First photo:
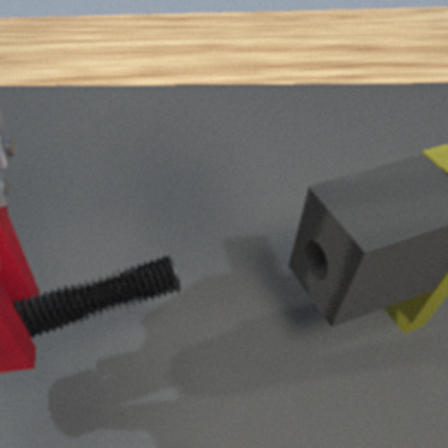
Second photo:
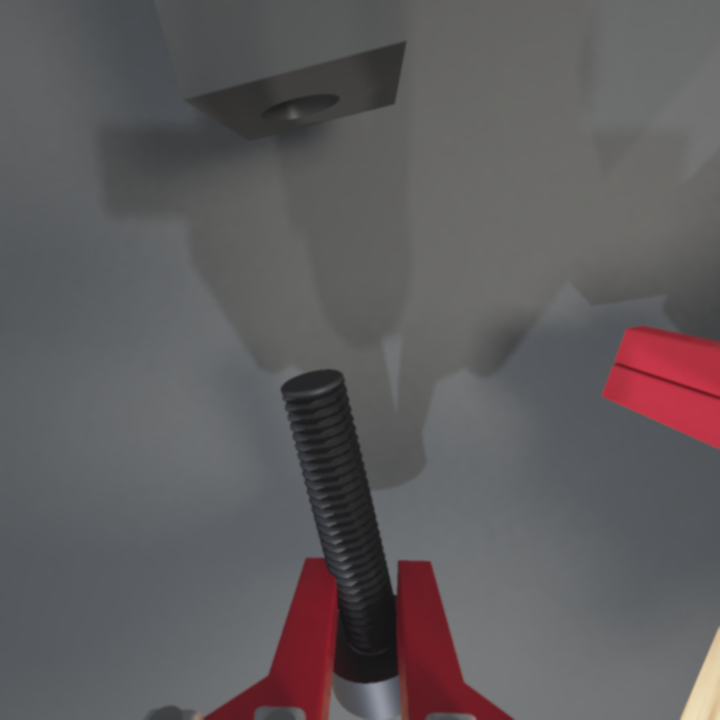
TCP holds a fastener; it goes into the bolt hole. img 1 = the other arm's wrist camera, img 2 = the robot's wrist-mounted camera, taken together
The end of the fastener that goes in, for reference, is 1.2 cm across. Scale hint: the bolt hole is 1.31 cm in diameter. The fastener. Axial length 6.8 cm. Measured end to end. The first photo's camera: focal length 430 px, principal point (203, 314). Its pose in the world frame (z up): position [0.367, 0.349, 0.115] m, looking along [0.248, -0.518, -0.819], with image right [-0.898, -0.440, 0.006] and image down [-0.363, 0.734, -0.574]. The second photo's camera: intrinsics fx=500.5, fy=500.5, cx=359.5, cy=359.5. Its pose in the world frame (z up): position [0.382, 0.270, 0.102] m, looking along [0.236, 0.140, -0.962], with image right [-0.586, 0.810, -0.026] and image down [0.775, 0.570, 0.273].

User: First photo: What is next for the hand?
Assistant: Shift the fastener 9 mm toward the bottom of the picture and 2 mm to the near side. Then push it straight in.
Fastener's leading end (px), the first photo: (174, 273)
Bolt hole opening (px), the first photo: (315, 260)
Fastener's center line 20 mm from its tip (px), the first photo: (108, 293)
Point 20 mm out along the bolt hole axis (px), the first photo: (259, 279)
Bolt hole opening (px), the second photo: (300, 107)
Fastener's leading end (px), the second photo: (311, 380)
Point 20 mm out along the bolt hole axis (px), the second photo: (329, 232)
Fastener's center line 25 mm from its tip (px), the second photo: (341, 500)
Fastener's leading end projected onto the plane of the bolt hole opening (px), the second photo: (241, 116)
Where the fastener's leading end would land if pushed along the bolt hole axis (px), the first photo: (304, 233)
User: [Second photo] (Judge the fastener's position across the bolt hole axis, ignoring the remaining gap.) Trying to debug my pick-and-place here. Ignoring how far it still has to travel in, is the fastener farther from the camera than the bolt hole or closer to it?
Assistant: Closer
